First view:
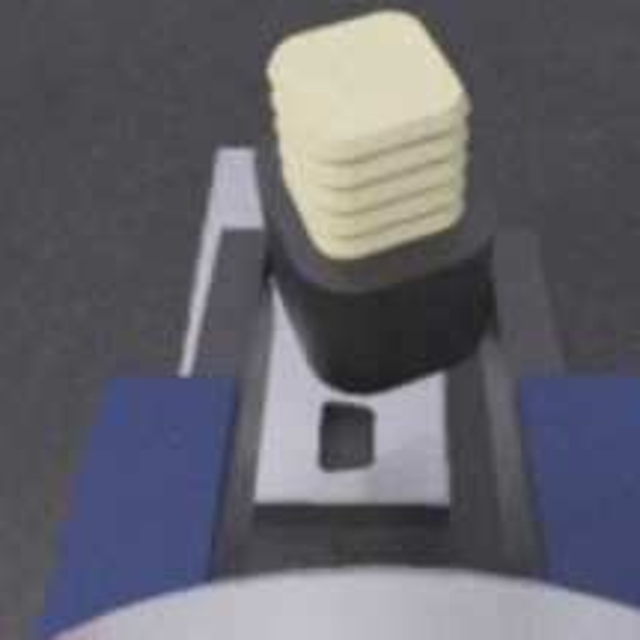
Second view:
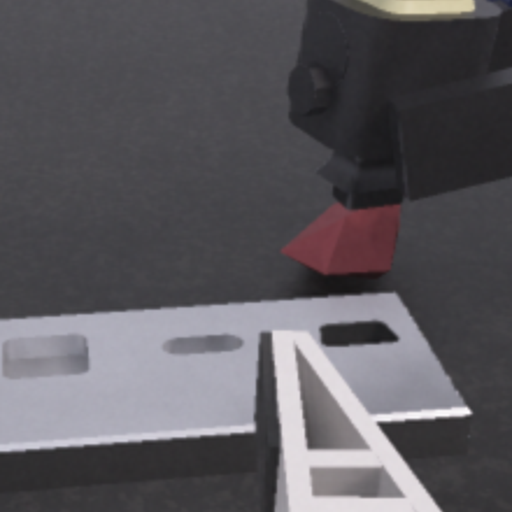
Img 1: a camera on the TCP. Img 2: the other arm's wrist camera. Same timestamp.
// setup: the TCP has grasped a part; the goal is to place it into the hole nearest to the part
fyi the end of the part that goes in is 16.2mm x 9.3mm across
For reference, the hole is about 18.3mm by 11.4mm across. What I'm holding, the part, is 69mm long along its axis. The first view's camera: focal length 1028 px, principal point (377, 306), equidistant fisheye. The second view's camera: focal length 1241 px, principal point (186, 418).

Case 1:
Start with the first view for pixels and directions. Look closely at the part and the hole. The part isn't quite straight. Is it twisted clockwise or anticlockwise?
anticlockwise
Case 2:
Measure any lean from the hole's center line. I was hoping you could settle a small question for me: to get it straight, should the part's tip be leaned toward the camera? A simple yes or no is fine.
Yes
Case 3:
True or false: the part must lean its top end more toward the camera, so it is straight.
False
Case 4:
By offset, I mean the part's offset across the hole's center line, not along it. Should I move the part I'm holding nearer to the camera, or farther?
I should move it farther.
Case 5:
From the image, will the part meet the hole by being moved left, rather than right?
Yes
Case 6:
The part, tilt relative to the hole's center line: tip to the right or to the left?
Right
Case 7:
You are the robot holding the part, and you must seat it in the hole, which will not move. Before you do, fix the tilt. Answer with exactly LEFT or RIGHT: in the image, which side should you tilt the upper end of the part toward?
RIGHT
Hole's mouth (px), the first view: (347, 435)
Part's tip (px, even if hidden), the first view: (379, 349)
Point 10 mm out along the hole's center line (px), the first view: (346, 407)
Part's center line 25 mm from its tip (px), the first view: (375, 268)
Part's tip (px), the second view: (365, 199)
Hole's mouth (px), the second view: (356, 333)
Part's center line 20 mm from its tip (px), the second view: (381, 116)
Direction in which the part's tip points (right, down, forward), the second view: [-0.11, 0.83, 0.54]
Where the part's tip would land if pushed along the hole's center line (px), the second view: (357, 321)
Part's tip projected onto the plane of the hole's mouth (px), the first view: (376, 442)
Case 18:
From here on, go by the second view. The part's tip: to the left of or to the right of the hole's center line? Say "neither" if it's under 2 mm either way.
neither
